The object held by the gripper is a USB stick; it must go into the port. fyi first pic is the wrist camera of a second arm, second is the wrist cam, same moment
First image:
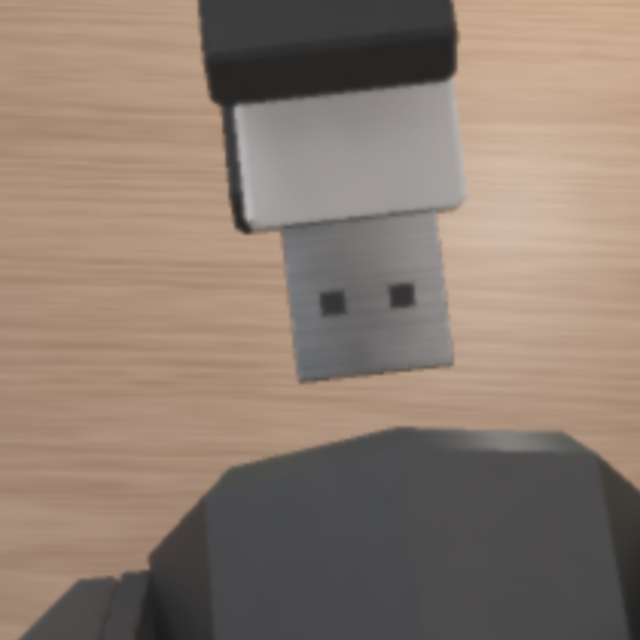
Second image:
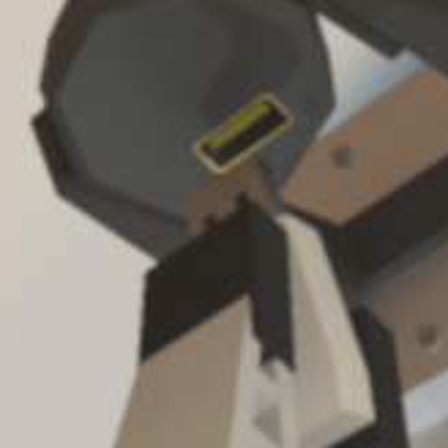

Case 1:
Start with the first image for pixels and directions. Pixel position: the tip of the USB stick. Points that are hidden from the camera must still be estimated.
(375, 374)

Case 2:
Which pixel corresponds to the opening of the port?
(432, 463)

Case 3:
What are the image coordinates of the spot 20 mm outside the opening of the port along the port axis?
(401, 223)

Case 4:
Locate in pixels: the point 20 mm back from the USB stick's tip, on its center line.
(345, 117)

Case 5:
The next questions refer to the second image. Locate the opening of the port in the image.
(243, 133)

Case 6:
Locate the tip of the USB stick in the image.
(225, 181)

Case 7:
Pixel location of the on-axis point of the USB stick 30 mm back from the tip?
(287, 376)

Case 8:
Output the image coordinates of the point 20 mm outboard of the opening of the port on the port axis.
(246, 224)

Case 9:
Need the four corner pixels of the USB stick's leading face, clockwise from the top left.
(180, 200), (251, 150), (271, 163), (201, 212)

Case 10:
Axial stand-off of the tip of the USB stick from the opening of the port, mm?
7.4 mm

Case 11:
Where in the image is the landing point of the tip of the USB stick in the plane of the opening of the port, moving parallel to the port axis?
(225, 150)

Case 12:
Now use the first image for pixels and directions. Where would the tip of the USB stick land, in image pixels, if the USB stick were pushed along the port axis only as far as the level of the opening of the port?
(386, 467)

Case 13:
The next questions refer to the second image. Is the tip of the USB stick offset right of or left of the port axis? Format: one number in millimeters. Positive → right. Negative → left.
-2.5

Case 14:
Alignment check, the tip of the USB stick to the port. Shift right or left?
Right

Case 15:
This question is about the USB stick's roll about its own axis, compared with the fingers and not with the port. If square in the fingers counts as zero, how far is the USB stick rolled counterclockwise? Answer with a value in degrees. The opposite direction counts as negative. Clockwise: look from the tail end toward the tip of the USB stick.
-0.1

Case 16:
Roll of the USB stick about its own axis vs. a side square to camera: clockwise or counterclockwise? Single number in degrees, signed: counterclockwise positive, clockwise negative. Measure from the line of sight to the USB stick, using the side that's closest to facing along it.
27.6

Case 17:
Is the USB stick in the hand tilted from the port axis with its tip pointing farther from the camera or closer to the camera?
Closer

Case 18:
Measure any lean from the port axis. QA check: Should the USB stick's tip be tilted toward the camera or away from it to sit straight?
The tip should be tilted 17.2° away from the camera.

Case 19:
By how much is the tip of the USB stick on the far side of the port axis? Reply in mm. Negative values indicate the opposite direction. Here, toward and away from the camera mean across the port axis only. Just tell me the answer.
2.5

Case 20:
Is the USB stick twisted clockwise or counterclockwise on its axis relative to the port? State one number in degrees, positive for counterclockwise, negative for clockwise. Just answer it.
0.0

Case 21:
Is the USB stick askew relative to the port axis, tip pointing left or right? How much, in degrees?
Left, 13.0°

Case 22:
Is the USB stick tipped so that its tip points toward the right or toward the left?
Its tip points toward the left.
